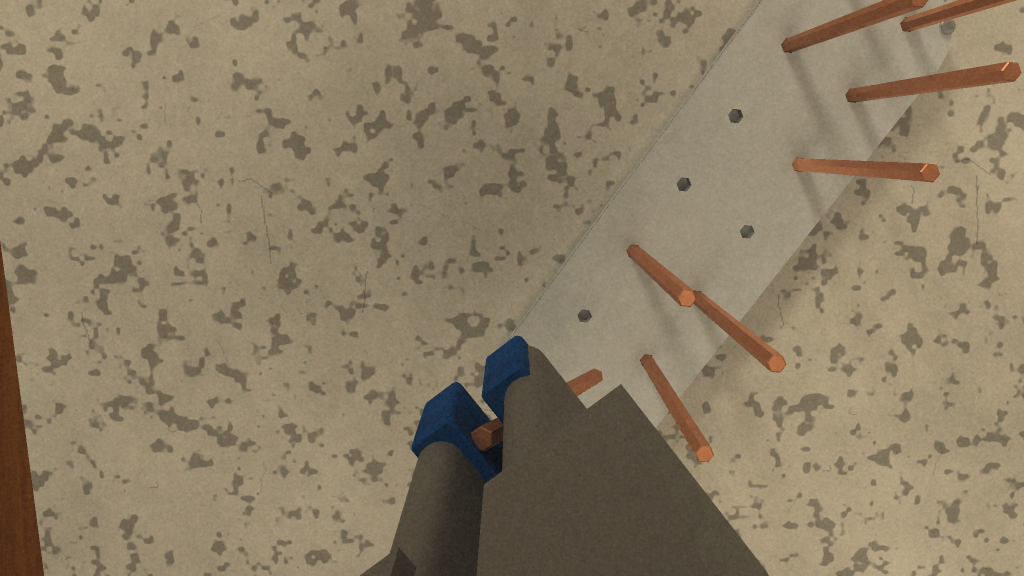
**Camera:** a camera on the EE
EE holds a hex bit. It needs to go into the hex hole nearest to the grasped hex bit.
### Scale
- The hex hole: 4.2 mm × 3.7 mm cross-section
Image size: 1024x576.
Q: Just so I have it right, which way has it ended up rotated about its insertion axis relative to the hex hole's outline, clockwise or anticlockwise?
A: Clockwise

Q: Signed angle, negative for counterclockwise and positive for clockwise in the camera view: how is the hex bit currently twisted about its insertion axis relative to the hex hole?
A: 16°

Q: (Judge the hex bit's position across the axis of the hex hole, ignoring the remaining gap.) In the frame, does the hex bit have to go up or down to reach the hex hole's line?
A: It has to go up in the frame.

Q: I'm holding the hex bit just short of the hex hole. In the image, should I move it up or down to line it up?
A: up

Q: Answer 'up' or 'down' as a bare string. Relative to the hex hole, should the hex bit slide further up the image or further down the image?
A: up

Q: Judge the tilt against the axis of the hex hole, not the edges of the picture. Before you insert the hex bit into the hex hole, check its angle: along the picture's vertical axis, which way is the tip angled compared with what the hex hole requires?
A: Down

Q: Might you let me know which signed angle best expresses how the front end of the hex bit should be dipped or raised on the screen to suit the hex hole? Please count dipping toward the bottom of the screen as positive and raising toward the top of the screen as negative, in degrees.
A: -8°

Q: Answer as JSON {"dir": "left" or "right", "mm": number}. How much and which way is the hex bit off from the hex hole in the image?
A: {"dir": "left", "mm": 0.7}

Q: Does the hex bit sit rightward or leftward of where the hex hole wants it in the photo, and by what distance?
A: Leftward, 0.7 mm

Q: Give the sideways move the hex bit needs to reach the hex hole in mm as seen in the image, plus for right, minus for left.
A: +0.7 mm

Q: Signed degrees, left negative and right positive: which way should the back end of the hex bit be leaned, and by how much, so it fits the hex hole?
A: +18°

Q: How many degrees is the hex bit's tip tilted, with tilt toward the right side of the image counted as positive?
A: 18°
